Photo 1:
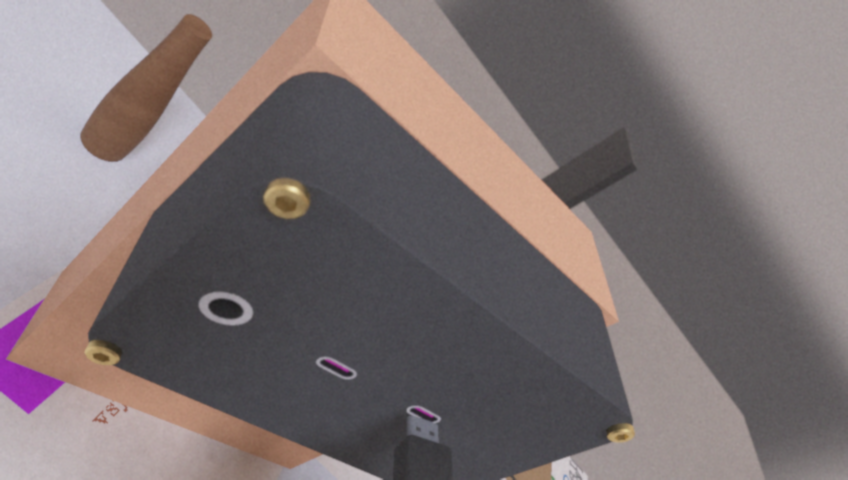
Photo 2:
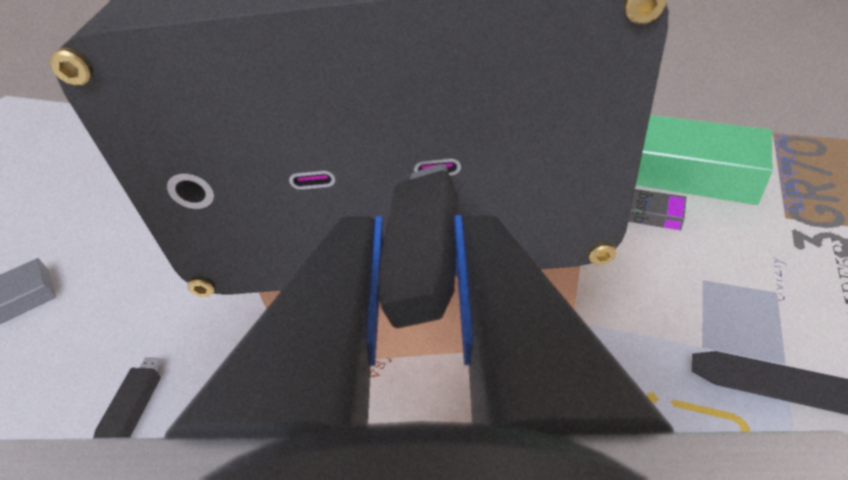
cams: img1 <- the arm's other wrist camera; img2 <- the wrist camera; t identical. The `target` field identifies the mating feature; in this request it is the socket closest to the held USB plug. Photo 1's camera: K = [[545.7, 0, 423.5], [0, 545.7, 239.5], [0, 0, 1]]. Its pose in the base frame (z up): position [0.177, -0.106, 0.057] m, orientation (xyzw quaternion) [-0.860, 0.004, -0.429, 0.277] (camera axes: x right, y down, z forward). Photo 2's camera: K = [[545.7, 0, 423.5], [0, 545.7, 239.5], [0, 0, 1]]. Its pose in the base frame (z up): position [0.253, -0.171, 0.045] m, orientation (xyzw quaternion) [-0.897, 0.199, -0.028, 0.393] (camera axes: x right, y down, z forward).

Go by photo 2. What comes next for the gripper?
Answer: Swing the held USB plug's rear end 5° right and 5° farther from the camera, pivoting on its leading end. Roll it 15° clockwise, as seen from its rear end. Move the held USB plug 1.9 mm right and 1.1 mm farther from the camera. Then guide it straight in.

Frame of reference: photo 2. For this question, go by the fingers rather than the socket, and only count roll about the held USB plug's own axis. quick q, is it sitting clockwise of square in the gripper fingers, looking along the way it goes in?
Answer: no

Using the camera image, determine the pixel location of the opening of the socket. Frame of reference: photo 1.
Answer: [423, 414]

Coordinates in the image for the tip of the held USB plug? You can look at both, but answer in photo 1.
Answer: [422, 421]

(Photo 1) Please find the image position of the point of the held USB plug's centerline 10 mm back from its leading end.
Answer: [422, 460]

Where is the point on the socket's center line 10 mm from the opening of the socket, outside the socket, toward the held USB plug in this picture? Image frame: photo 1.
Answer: [423, 454]

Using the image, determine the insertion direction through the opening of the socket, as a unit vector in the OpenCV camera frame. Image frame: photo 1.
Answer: [0.01, -0.70, 0.71]

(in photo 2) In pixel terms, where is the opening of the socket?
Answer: [437, 168]

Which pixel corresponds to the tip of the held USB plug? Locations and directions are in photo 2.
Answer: [429, 172]

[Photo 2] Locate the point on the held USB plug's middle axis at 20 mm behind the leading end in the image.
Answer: [422, 229]

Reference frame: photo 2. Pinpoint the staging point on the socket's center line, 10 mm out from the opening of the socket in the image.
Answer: [439, 197]

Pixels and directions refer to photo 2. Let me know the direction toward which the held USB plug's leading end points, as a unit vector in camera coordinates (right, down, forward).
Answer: [0.07, -0.62, 0.78]

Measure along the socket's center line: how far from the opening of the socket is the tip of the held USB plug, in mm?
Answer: 2.9 mm

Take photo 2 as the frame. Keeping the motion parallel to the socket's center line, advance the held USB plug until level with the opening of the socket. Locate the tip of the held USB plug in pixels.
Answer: [428, 164]

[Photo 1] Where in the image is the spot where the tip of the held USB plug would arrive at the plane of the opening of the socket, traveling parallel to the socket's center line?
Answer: [422, 410]

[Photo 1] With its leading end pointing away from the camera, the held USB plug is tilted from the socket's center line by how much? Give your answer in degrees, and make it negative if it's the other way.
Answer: 7

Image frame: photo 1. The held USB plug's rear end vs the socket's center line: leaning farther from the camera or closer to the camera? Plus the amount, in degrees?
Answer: 7° closer

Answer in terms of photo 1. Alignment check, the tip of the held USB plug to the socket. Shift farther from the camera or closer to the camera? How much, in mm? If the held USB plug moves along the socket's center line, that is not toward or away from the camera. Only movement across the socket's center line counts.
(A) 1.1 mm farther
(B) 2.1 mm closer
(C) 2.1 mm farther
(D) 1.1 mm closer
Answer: C
